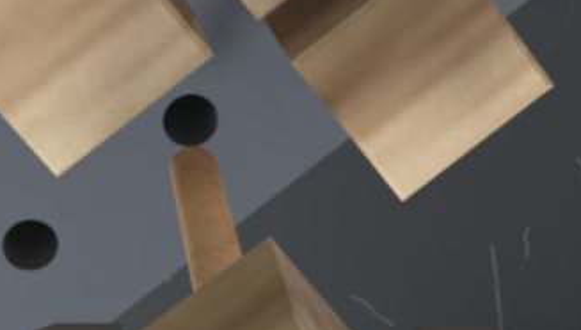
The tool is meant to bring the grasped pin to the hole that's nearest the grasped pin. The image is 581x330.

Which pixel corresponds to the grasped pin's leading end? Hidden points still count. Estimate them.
(193, 166)
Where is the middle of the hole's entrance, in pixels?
(190, 120)
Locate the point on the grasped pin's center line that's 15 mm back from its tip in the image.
(210, 239)
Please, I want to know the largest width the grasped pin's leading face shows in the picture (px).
37 px
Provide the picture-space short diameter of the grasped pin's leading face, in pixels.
34 px
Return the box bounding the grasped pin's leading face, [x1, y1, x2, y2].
[174, 149, 211, 183]
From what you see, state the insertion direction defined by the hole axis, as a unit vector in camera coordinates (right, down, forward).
[-0.16, -0.29, 0.94]
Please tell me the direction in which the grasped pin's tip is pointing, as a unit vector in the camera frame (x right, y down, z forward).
[-0.13, -0.33, 0.94]
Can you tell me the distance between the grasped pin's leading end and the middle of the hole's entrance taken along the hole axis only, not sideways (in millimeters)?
12.4 mm
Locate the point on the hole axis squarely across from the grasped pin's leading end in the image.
(207, 165)
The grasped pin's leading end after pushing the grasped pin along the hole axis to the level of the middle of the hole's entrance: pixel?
(177, 120)
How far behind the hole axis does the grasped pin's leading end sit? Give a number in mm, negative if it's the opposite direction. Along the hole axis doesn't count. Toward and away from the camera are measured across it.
-0.4
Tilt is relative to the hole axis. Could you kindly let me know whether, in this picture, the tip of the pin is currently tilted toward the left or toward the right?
The tip is tilted toward the right.
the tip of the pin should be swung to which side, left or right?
left
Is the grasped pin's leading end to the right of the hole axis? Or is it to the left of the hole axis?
left
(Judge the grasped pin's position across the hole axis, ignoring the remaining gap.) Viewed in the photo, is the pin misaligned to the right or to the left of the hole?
Left
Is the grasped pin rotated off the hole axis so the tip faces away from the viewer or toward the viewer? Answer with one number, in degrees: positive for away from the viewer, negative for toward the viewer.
-1
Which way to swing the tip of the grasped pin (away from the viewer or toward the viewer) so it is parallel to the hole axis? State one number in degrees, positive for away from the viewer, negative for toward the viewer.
+1
